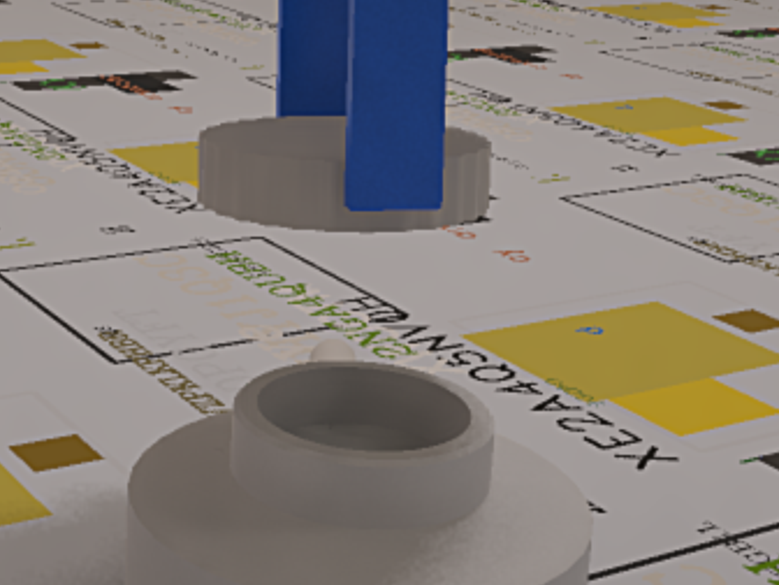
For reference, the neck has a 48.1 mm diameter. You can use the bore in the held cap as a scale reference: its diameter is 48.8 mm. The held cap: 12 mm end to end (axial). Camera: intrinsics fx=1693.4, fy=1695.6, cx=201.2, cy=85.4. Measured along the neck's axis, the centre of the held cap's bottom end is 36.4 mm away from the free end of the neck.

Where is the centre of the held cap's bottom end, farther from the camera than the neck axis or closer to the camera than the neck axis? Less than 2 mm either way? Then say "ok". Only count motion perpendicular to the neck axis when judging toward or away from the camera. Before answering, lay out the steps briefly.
Lower end at (342, 201), neck at (363, 406)
Gap along the axis ≈ 36.4 mm
Pushed straight on, it lands at (330, 387)
Its miss has a component of 16.4 px farther from the camera
Scale that way ≈ 2.05 px/mm
Offset = 16.4 / 2.05 = 8.0 mm
=> farther
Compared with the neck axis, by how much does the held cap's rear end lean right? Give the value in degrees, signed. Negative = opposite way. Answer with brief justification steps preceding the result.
Lower end at (342, 201)
10 mm back along its center line: (343, 148)
If it were straight, that would be at (345, 149)
The difference has a component of 1.9 px left
At about 5.47 px/mm, that's 1.9 / 5.47 = 0.3 mm
Its rear end leans asin(0.3 / 10) = 2° that way, so its lower end points right
=> -2
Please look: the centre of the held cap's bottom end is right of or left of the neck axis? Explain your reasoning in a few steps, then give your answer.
Lower end at (342, 201), neck at (363, 406)
Gap along the axis ≈ 36.4 mm
Pushed straight on, it lands at (330, 387)
Its miss has a component of 33.9 px left
Scale that way ≈ 5.39 px/mm
Offset = 33.9 / 5.39 = 6.3 mm
=> left
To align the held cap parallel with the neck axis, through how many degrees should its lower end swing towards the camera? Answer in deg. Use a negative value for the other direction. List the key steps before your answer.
If it were straight, the held cap would be seen about 74° from end-on
It's seen about 79° from end-on
Its rear end leans 79 - 74 = 5° farther from the camera, so its lower end points closer to the camera
=> -5
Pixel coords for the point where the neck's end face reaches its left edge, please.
(239, 396)
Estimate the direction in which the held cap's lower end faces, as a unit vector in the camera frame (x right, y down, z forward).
[-0.01, 0.99, 0.13]
